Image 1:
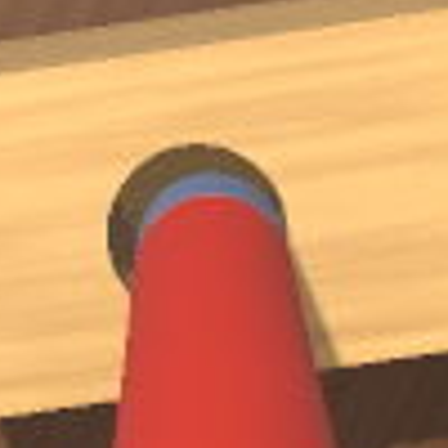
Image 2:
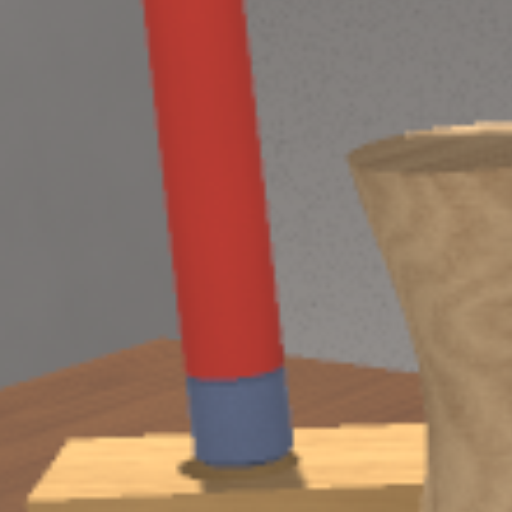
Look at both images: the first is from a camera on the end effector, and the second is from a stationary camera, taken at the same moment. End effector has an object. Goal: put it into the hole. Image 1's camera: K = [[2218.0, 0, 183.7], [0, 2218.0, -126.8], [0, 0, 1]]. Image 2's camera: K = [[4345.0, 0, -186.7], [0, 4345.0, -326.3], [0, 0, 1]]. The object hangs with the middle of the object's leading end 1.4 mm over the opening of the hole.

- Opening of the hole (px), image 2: (238, 463)
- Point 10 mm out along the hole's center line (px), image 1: (198, 253)
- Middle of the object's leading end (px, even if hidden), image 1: (211, 245)
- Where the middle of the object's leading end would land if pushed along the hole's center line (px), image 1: (210, 242)
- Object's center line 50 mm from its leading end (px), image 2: (206, 121)
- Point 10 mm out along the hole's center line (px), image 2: (231, 397)
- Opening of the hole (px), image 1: (197, 234)
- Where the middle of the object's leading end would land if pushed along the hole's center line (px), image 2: (245, 465)
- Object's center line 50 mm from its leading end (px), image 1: (219, 371)
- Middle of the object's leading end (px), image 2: (244, 456)
